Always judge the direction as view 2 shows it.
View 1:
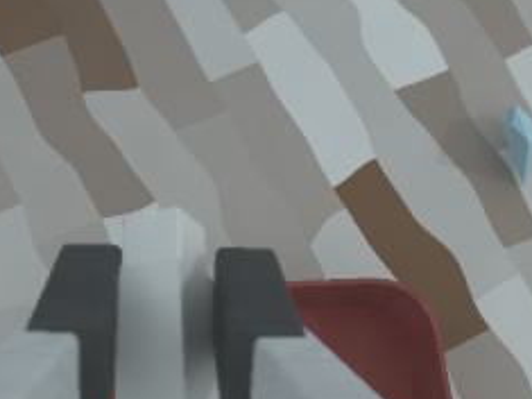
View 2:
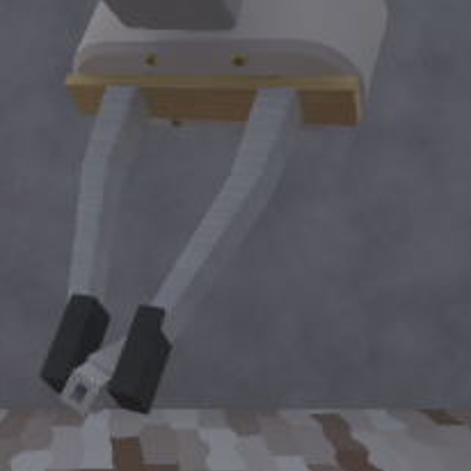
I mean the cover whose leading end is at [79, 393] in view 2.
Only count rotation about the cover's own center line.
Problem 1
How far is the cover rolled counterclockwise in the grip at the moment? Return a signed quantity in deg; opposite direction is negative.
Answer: -24
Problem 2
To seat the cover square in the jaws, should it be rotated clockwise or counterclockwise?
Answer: Counterclockwise
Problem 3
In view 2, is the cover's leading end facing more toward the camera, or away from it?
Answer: Toward
